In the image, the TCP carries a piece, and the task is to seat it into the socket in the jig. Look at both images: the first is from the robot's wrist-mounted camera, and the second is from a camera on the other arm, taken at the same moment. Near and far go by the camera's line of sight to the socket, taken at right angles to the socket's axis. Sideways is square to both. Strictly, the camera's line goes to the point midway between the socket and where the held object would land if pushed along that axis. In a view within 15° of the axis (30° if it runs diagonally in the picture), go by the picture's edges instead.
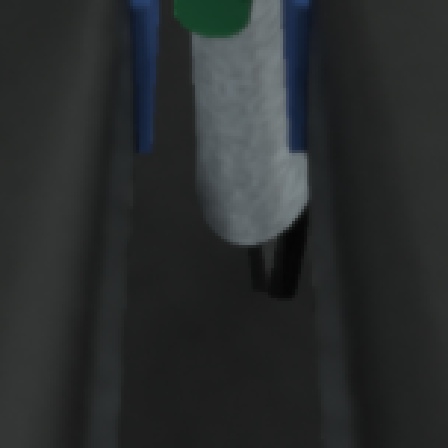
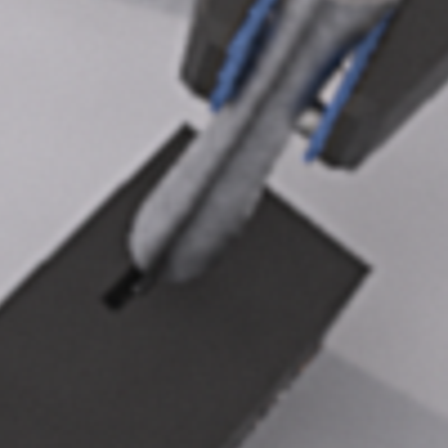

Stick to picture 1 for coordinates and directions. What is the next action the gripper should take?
Tilt the piece's tail end 4° to the right, pivoting on its leading end. Turn it 2° clockwise, as seen from its tail end. Shift the piece 2 mm to the right and 2 mm further from the camera. Then guide it straight in.

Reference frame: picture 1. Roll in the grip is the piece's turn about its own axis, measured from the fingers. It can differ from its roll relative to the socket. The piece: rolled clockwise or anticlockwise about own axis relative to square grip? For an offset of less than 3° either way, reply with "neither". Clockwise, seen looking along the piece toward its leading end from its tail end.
clockwise

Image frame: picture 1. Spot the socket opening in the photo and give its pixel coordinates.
(289, 249)

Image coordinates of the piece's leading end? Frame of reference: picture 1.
(267, 249)

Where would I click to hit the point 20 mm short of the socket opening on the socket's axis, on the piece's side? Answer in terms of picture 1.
(289, 105)

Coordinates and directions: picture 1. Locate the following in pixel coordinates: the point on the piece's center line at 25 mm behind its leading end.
(245, 60)

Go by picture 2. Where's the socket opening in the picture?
(135, 277)

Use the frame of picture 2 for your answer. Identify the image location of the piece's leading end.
(160, 269)

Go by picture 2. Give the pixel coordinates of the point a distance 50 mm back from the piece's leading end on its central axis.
(311, 35)

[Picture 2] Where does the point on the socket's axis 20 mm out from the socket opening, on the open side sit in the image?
(175, 191)

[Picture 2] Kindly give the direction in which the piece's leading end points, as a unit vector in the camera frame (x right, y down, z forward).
[-0.27, 0.55, 0.79]

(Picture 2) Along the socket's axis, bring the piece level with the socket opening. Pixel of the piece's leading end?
(156, 277)

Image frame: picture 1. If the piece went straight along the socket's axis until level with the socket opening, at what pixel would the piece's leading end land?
(267, 263)

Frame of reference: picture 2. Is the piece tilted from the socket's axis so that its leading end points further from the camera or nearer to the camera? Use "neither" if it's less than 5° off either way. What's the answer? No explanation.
neither

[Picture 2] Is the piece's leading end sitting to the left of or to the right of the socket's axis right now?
right

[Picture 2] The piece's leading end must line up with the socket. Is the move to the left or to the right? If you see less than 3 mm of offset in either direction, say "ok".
ok

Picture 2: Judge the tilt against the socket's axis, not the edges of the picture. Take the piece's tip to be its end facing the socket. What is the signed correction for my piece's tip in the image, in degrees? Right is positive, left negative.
4°

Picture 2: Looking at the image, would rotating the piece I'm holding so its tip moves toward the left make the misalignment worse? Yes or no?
Yes
